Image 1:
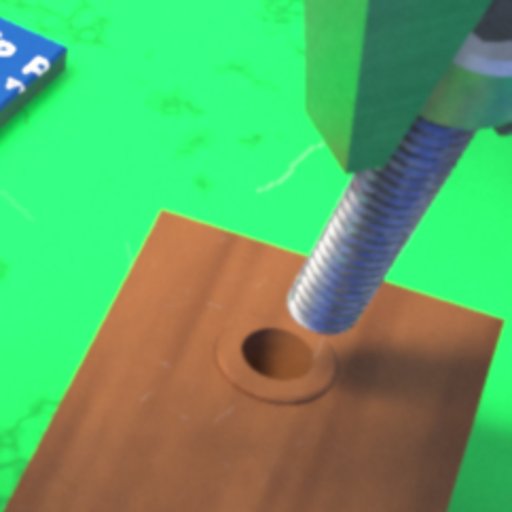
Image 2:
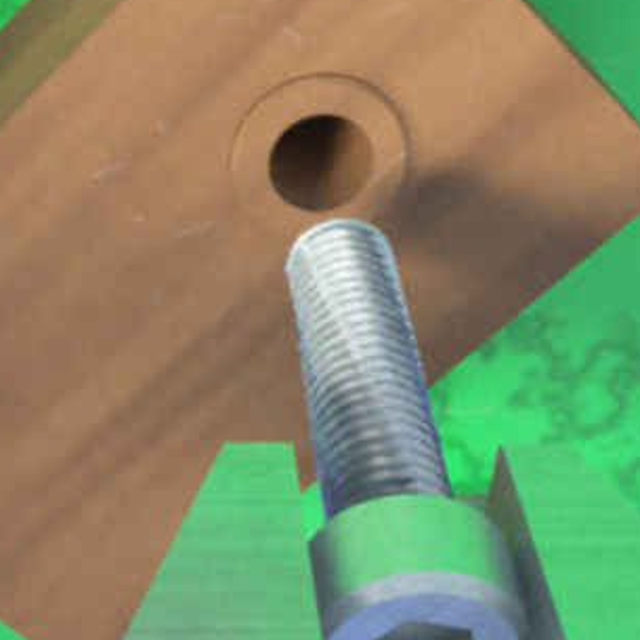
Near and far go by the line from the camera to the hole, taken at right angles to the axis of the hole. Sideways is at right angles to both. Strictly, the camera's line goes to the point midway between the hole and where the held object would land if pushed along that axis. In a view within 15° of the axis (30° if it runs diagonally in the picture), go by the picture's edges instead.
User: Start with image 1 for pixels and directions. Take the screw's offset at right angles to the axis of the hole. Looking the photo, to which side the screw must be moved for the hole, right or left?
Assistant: Left
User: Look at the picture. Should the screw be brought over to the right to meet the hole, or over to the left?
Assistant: left
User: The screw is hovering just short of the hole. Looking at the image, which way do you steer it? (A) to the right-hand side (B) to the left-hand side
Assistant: B
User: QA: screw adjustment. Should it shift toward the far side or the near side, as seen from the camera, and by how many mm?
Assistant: Far side, 2 mm
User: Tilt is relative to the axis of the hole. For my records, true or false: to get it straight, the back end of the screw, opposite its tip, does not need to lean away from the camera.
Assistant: False
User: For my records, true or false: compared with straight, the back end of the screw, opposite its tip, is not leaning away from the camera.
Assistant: True
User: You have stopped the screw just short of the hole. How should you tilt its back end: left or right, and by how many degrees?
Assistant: Left, 3°
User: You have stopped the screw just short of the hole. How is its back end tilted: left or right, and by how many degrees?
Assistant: Right, 3°
